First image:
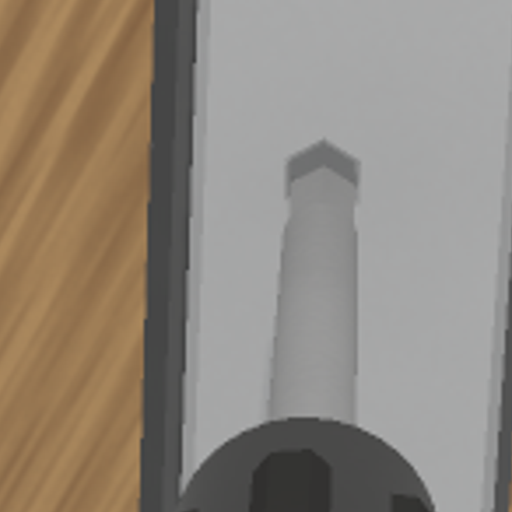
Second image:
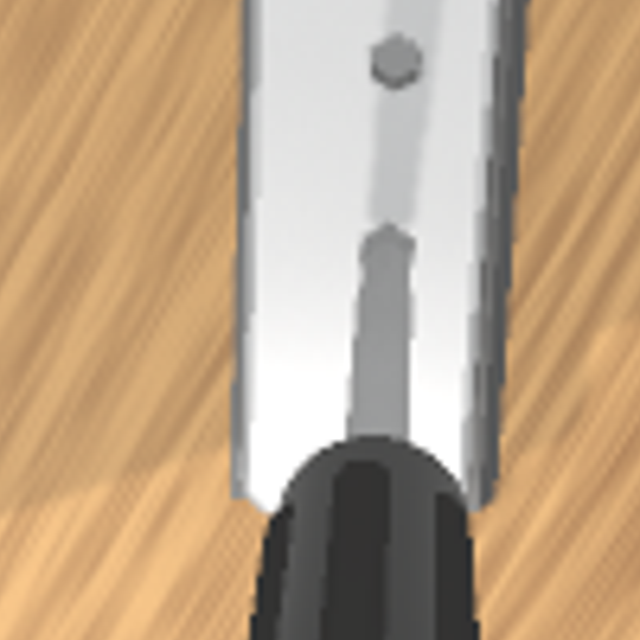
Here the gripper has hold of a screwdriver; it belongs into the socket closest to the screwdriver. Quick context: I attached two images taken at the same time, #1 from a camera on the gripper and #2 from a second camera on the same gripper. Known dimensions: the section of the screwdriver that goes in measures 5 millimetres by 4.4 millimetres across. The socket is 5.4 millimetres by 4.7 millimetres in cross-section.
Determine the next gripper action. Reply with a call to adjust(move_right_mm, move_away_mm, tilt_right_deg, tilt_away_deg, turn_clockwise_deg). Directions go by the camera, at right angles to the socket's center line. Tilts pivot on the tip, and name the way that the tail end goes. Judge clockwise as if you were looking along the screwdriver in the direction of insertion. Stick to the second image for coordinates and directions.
adjust(0.0, 0.0, 0, 0, 0)
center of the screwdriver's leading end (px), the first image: (322, 199)
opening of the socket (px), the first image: (322, 181)
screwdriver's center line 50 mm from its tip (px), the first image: (311, 438)
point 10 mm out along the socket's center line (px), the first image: (320, 220)
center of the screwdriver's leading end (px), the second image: (385, 265)
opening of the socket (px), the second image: (387, 252)
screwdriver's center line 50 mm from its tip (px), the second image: (377, 446)
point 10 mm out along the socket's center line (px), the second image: (385, 281)
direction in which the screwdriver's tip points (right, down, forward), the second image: [0.01, -0.37, 0.93]
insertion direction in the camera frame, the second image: [0.00, -0.37, 0.93]
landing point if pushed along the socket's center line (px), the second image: (386, 252)
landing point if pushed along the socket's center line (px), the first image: (323, 181)
